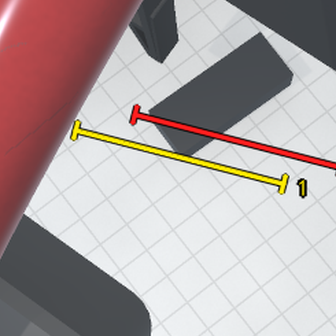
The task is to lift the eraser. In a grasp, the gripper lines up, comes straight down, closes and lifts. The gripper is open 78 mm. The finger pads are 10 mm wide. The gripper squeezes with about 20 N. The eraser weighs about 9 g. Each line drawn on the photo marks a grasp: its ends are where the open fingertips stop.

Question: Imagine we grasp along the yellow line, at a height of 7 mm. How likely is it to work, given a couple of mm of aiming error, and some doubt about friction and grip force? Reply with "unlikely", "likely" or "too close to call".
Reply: unlikely
